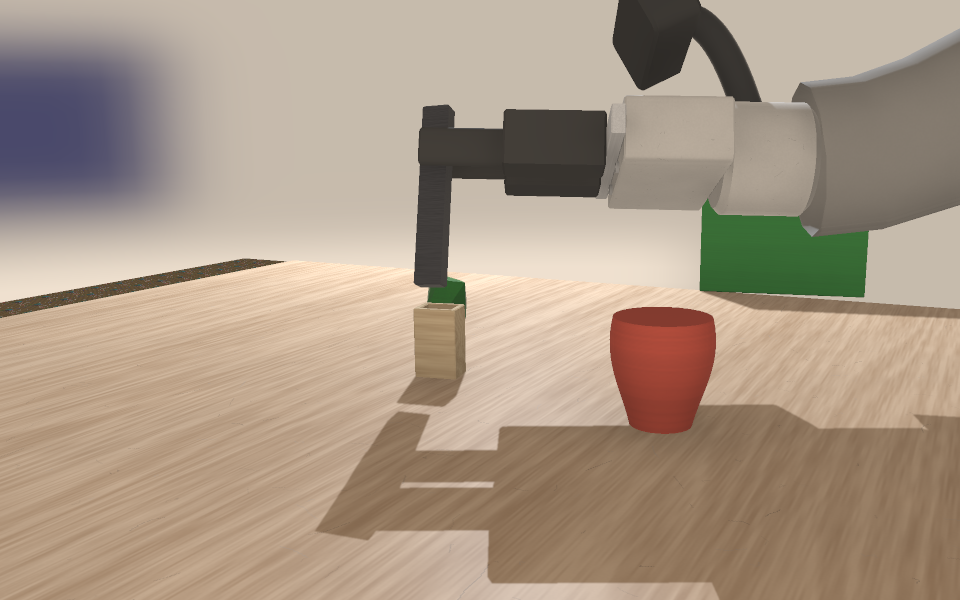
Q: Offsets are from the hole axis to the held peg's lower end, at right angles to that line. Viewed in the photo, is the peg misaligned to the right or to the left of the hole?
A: Left
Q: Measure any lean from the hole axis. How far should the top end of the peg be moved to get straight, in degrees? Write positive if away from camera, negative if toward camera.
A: -20°
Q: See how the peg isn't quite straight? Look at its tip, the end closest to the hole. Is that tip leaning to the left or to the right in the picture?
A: Left
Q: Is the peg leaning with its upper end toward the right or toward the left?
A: Its upper end is leaning toward the right.
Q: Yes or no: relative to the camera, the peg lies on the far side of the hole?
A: No
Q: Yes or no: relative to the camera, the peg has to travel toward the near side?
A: No
